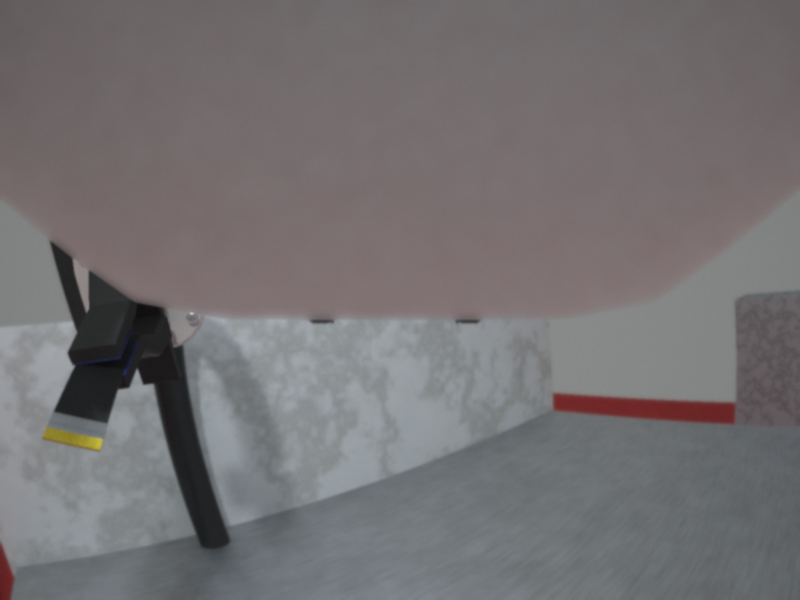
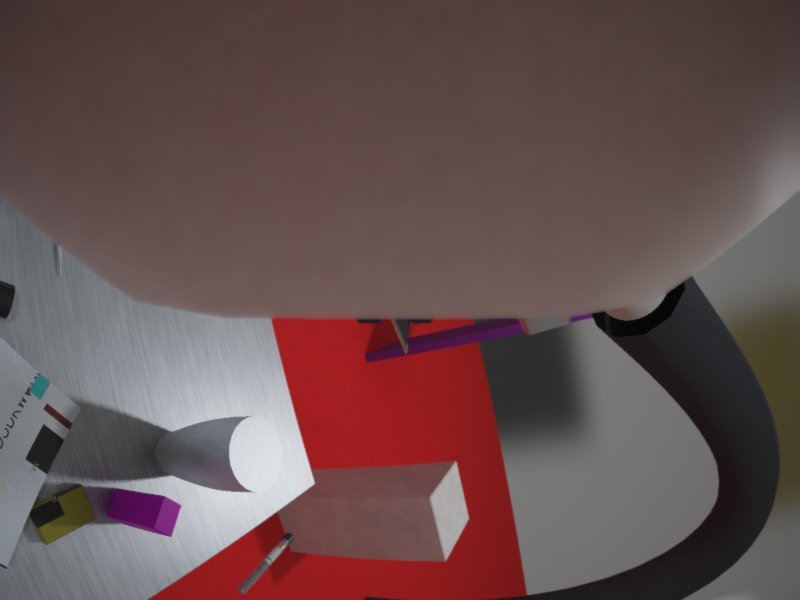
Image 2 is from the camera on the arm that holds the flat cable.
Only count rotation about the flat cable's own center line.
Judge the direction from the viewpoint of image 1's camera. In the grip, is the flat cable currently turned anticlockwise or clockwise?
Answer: Clockwise
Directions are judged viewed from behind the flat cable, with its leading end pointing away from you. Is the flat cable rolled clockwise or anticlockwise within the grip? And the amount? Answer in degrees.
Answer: 22° anticlockwise
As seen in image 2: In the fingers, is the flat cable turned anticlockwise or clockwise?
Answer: Anticlockwise
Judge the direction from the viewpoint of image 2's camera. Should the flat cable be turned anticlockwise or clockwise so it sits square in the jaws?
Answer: Clockwise
